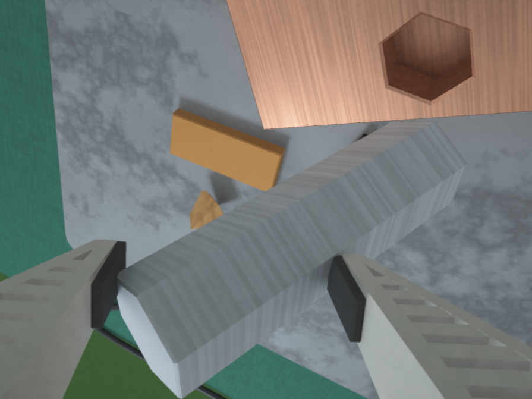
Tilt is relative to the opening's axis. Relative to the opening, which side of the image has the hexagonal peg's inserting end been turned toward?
Right
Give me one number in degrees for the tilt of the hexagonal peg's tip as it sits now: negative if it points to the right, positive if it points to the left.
-28°
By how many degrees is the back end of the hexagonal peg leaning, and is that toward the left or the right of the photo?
28°, toward the left.
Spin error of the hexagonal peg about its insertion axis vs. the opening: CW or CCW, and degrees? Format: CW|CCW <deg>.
CW 21
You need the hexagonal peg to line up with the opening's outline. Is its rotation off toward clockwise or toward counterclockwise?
It's off toward clockwise.
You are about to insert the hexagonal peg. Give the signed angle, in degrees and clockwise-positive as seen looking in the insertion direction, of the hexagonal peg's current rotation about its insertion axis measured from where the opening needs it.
+21°
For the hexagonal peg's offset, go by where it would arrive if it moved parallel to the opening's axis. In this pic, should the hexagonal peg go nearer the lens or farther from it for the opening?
Nearer
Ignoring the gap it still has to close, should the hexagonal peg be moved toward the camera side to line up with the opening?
Yes
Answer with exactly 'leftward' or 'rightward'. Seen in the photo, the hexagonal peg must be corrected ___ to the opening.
leftward
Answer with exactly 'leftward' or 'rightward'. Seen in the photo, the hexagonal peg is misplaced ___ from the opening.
rightward
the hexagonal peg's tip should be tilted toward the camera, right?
no
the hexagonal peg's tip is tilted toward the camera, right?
yes
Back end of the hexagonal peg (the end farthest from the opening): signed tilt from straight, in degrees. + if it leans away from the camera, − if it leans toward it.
2°
